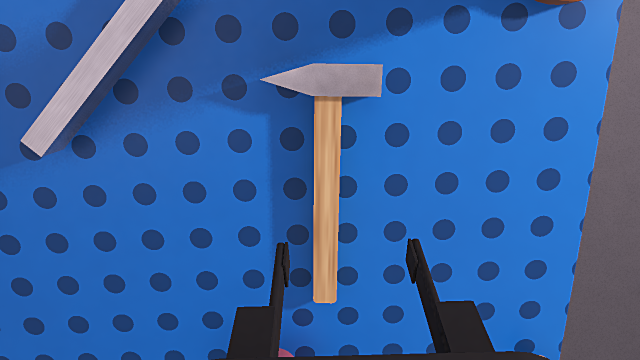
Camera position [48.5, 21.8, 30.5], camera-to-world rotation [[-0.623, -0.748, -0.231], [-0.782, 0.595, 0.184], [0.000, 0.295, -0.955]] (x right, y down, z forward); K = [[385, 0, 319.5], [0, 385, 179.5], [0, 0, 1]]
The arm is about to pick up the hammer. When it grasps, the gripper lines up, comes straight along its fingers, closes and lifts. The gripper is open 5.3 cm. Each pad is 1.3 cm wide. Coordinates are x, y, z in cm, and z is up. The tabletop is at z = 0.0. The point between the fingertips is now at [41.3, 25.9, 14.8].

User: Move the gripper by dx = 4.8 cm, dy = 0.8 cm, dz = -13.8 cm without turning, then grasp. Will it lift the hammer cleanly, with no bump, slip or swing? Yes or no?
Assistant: No
